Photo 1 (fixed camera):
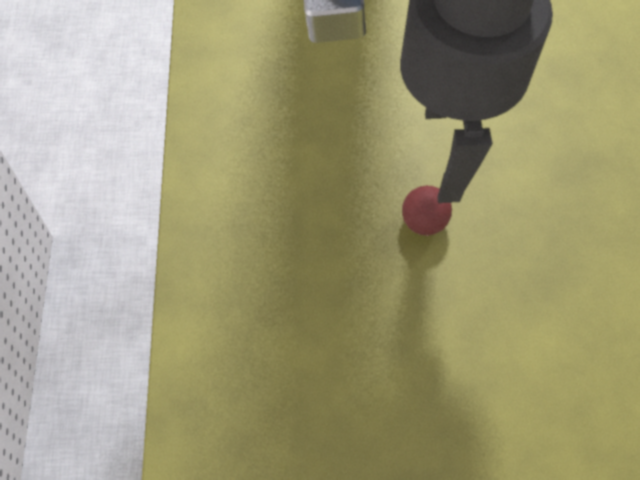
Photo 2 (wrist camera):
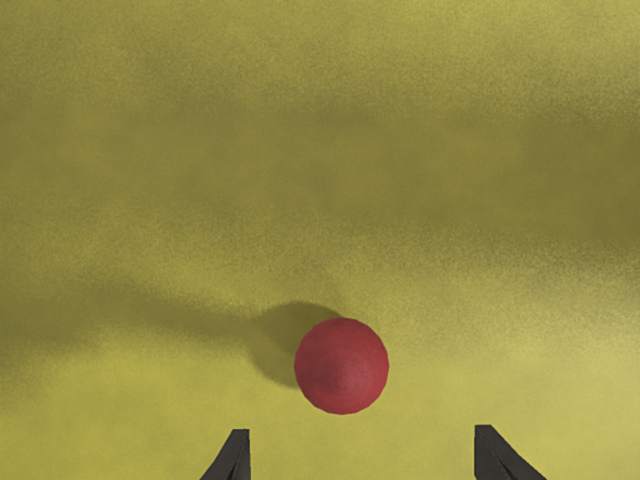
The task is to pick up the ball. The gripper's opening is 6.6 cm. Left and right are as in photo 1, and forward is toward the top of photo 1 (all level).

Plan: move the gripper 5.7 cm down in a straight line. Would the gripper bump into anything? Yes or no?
No
